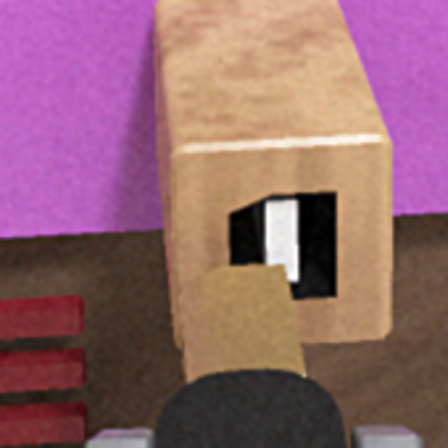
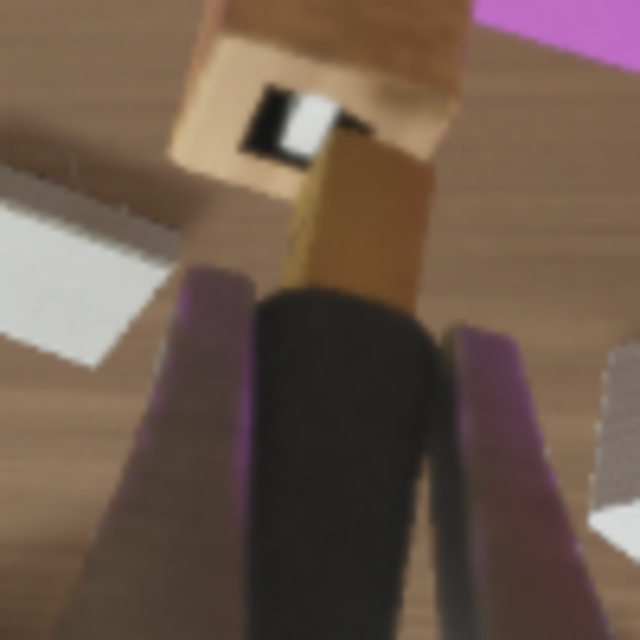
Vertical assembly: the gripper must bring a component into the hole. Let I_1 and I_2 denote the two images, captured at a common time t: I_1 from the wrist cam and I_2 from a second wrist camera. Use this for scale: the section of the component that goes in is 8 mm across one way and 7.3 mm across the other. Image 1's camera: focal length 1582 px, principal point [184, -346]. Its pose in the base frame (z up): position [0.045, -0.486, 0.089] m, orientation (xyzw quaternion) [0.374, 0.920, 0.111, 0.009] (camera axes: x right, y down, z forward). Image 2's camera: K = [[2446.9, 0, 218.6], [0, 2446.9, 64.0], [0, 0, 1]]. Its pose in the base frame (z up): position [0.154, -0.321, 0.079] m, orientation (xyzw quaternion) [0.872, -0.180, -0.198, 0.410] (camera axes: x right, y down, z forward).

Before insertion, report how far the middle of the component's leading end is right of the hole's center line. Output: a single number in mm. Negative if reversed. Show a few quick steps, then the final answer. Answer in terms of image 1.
Tip at [232, 315], hole at [283, 247]
Gap along the axis ≈ 3.3 mm
Pushed straight in, it lands at [228, 286]
Its miss has a component of 61.2 px left
Scale that way ≈ 14.02 px/mm
Offset = 61.2 / 14.02 = 4.4 mm
Answer: -4.4
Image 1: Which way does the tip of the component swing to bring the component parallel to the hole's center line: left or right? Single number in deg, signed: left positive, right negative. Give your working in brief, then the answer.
Tip at [232, 315]
10 mm back along its center line: [245, 414]
If it were straight, that would be at [248, 413]
The difference has a component of 3.0 px left
At about 15.83 px/mm, that's 3.0 / 15.83 = 0.2 mm
Its rear end leans asin(0.2 / 10) = 1° that way, so its tip points right
Answer: +1
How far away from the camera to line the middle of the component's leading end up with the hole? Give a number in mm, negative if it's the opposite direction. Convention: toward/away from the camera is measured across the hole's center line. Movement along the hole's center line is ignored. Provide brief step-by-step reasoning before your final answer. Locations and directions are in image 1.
Image 1: tip at [232, 315], hole at [283, 247]
Image 2: tip at [369, 172], hole at [307, 135]
Let g be the gap along the axis, d the offset away from image 1's camera, and s the offset to the right in image 1
s ≈ -4.4 mm
In image 1 it looks 3.5 mm out along the axis: 0.55 g + 0.83 d + 0.03 s = 3.5
In image 2 it looks 1.5 mm out along the axis: 0.82 g - 0.57 d + 0.01 s = 1.5
Solving: g = 3.4 mm, d = 2.1 mm
Answer: -2.1
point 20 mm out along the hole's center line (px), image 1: [326, 443]
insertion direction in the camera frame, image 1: [-0.07, -0.21, 0.98]
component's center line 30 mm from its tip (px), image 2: [293, 607]
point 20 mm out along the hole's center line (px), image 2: [249, 402]
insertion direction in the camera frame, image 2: [0.20, -0.79, 0.59]
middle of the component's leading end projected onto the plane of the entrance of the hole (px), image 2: [377, 130]
